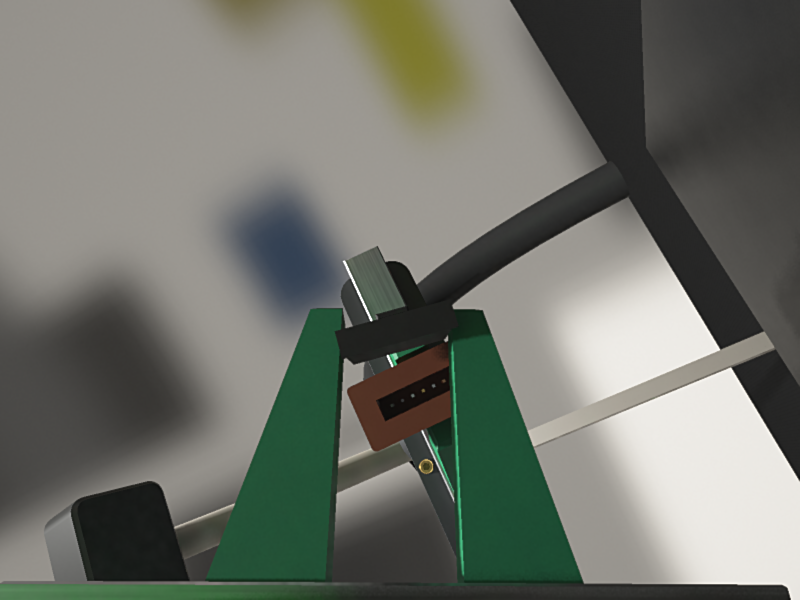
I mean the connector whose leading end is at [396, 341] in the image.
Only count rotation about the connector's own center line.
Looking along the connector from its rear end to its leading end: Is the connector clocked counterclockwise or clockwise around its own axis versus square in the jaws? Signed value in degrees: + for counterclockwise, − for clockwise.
+16

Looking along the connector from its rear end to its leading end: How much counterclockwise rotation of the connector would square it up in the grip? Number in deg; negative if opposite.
-16
